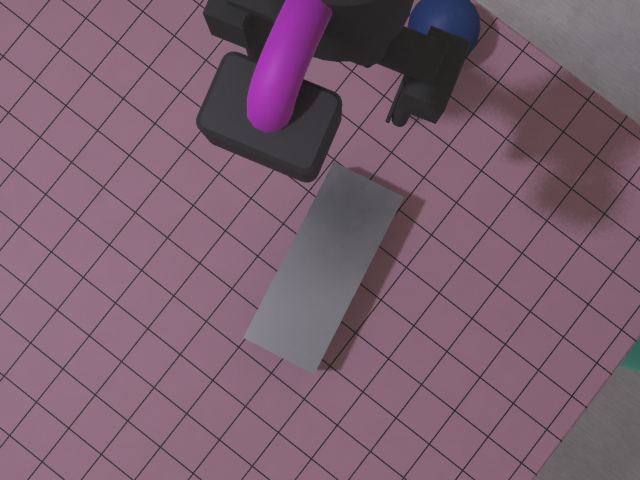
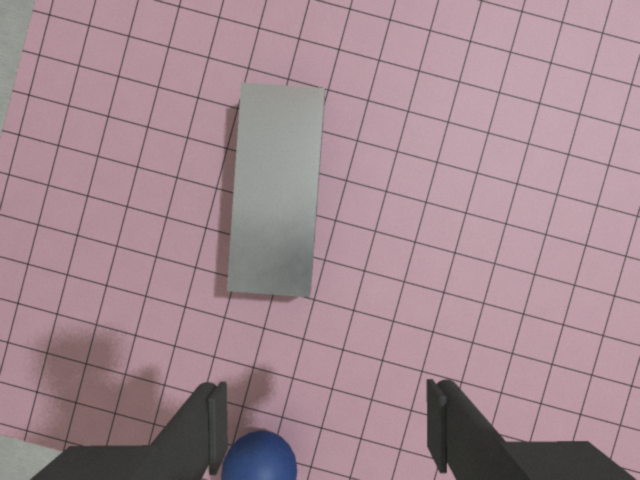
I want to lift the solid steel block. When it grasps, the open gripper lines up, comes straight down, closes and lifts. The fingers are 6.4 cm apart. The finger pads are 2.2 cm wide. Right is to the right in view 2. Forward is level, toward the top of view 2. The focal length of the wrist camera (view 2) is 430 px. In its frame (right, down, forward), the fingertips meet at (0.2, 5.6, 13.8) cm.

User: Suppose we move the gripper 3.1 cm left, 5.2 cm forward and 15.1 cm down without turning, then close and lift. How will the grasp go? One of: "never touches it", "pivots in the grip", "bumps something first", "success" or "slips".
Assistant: pivots in the grip

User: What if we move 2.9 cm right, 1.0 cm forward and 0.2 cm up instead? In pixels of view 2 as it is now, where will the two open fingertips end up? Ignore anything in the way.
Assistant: (316, 385) and (519, 383)

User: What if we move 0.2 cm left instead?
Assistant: (220, 414) and (419, 412)

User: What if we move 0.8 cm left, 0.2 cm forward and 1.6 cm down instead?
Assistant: (214, 391) and (392, 389)
